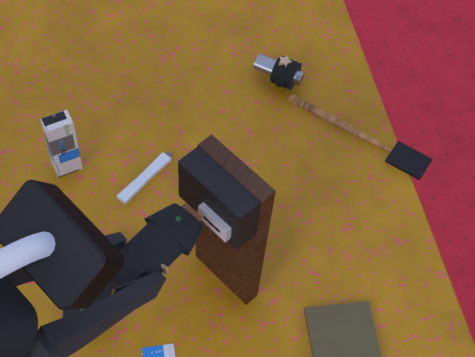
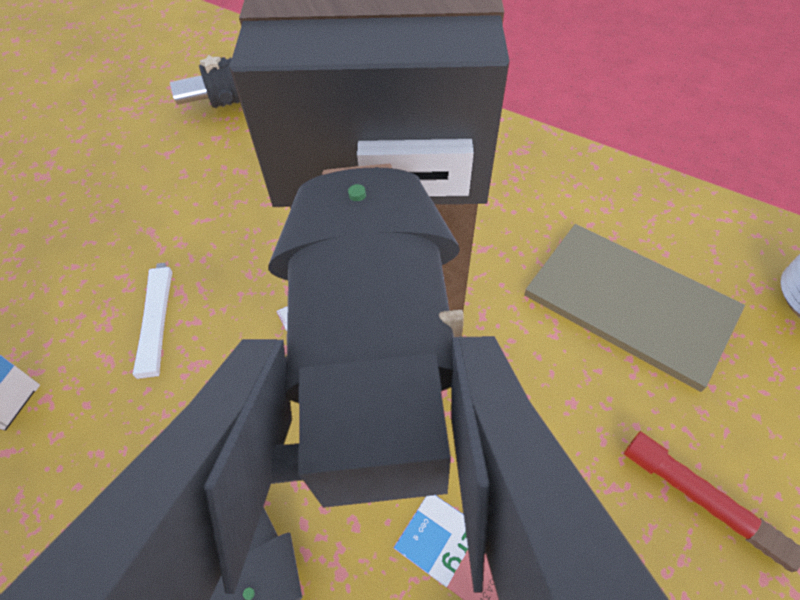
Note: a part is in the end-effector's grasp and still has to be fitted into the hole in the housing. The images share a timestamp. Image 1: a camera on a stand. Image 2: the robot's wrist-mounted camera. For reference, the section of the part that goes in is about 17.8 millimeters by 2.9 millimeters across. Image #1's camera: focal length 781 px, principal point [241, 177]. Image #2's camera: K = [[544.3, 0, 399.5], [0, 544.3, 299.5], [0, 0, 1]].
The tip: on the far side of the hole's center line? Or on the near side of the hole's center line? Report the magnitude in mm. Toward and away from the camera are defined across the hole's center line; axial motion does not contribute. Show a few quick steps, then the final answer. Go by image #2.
Image #2: tip at [357, 170], hole at [415, 176]
Image #1: tip at [193, 210], hole at [211, 224]
Let g be the gap along the axis, d the offset away from image #2's camera, and s the offset to the right in image #2
s ≈ -15.3 mm
In image #2 it looks -1.9 mm out along the axis: 0.68 g + 0.73 d + 0.05 s = -1.9
In image #1 it looks 3.9 mm out along the axis: 0.93 g + 0.34 d - 0.12 s = 3.9
Solving: g = 4.2 mm, d = -5.5 mm
=> Near side, 5.5 mm
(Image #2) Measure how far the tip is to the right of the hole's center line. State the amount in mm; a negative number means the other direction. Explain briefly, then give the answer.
Tip at [357, 170], hole at [415, 176]
Gap along the axis ≈ 4.2 mm
Pushed straight in, it lands at [358, 159]
Its miss has a component of 57.2 px left
Scale that way ≈ 3.74 px/mm
Offset = 57.2 / 3.74 = 15.3 mm
=> -15.3
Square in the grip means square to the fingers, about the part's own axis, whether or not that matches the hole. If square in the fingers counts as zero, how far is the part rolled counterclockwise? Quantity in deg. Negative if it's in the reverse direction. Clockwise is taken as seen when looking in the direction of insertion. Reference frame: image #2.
2
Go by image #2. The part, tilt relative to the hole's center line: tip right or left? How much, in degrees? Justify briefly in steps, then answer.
Tip at [357, 170]
50 mm back along its center line: [369, 338]
If it were straight, that would be at [347, 337]
The difference has a component of 22.3 px right
At about 4.82 px/mm, that's 22.3 / 4.82 = 4.6 mm
Its rear end leans asin(4.6 / 50) = 5° that way, so its tip points left
=> Left, 5°
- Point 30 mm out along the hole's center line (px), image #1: [181, 248]
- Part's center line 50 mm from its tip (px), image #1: [146, 255]
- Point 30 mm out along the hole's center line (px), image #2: [417, 263]
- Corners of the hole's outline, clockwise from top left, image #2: [381, 172], [449, 170], [448, 180], [382, 181]
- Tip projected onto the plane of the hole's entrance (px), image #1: [198, 207]
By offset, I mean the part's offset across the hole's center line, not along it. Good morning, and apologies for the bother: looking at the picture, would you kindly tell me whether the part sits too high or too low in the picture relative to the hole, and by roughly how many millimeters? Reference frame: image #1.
Too high, by 16.2 mm
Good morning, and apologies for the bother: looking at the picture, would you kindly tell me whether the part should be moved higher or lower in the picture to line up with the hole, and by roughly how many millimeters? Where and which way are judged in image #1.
Lower, by 16.2 mm
